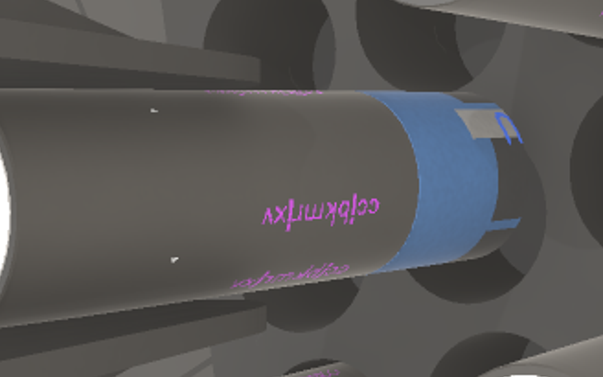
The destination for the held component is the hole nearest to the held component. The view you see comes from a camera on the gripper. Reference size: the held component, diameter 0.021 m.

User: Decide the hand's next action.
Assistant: Swing the held component's back end 9° towards the camera, pivoting on its tip. Shift the held component 4.6 mm down in the image and 1.5 mm away from the camera. Then slide it straight in.
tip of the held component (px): (463, 175)
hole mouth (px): (464, 211)
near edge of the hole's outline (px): (546, 207)
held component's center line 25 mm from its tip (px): (322, 185)
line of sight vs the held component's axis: 39°
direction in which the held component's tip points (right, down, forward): [0.60, 0.02, 0.80]
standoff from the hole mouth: 2.4 mm
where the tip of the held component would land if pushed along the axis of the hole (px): (472, 174)
